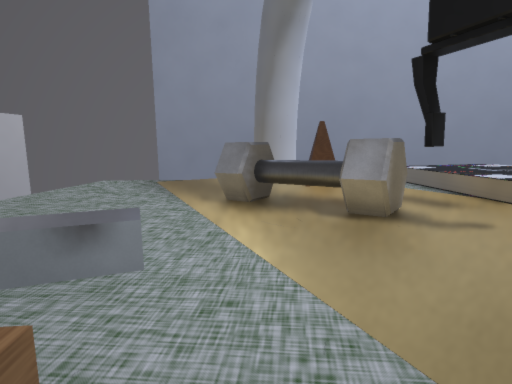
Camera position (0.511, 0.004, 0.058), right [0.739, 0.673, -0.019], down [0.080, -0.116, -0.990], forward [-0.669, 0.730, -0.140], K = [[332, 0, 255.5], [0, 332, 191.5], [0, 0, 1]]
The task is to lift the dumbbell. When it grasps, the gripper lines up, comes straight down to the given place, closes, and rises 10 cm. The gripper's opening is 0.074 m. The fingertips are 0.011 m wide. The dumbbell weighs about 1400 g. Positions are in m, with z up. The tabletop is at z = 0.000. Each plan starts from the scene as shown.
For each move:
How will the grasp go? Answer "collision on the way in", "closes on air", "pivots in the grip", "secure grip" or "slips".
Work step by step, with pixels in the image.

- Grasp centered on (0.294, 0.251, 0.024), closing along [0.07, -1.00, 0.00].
Open fingertips: (238, 182) and (283, 175)
Their height above the table: 0.024 m
Way in: clear.
The fingers overlap it by 0.018 m from their tips.
Width at the pads: 0.025 m
Once gripped, the pads press on it about 10° from head-on.
Weight: about 1400 g
Center of mass: (303, 172), 0.037 m horizontally from the middle of where it's gripped
That's more twist than the pads can resist.
Answer: pivots in the grip

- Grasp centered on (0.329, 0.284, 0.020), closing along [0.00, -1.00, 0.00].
Open fingertips: (288, 185) and (329, 178)
Their height above the table: 0.020 m
Way in: clear.
The fingers overlap it by 0.022 m from their tips.
Width at the pads: 0.023 m
Once gripped, the pads press on it head-on.
Weight: about 1400 g
Center of mass: (303, 172), 0.001 m horizontally from the middle of where it's gripped
The pads can hold that.
Answer: secure grip
